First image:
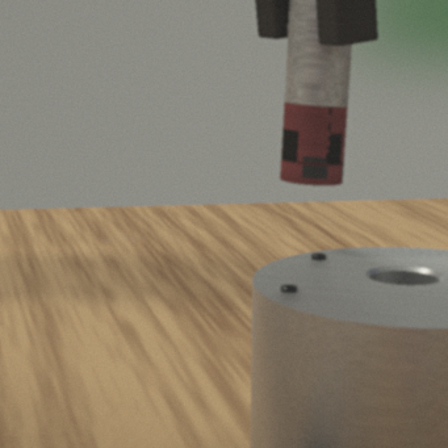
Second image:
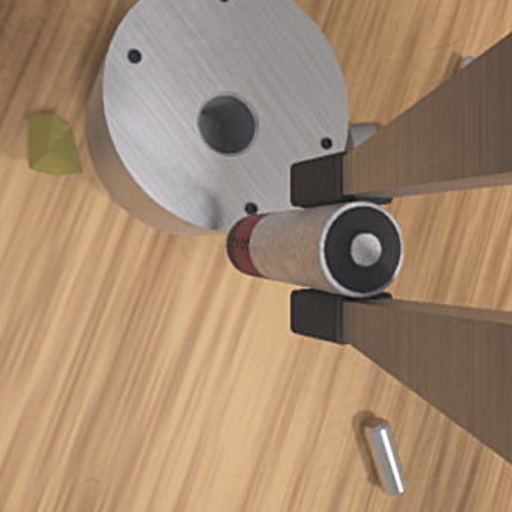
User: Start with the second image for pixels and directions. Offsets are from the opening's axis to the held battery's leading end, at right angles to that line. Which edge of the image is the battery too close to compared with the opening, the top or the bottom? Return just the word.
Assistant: bottom

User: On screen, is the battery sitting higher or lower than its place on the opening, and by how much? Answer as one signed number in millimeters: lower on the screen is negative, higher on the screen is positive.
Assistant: -38.3 mm

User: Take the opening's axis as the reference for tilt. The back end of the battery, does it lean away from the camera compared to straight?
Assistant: No
